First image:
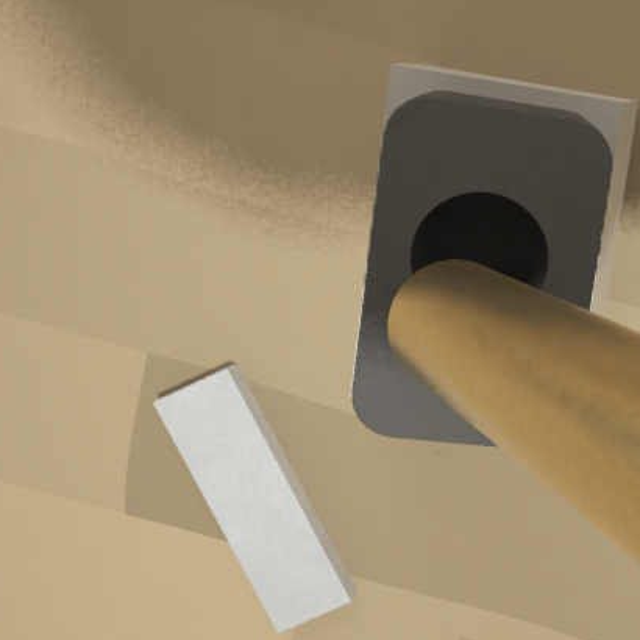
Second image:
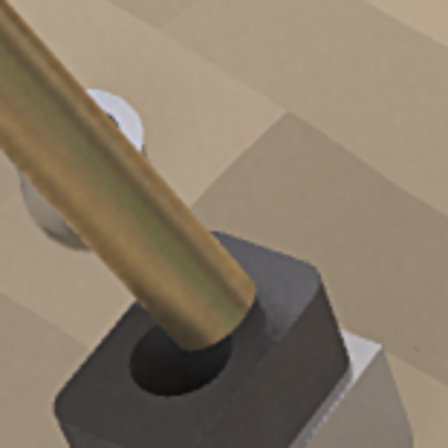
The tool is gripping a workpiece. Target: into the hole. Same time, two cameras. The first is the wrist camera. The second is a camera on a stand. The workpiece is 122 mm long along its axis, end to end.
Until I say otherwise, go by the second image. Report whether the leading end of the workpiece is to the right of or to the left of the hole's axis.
right

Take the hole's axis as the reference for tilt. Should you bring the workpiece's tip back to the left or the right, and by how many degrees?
The left, 17°

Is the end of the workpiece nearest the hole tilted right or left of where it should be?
right

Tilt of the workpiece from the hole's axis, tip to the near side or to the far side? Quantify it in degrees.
14 degrees to the near side

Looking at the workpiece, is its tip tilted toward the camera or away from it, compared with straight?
toward

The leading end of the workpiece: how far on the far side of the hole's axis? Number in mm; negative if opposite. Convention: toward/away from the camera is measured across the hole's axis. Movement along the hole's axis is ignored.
2.9

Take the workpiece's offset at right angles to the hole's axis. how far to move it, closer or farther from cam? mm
closer, 2.9 mm
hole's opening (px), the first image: (480, 259)
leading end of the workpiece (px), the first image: (451, 322)
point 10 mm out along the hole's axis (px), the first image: (477, 275)
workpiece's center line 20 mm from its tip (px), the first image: (508, 356)
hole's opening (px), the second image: (180, 354)
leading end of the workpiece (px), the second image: (214, 312)
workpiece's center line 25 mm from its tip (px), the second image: (126, 213)
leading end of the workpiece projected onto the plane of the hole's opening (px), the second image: (219, 324)
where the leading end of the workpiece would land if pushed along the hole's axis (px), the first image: (453, 315)

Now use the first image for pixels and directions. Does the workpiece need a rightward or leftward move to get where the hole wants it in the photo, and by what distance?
Rightward, 3.8 mm
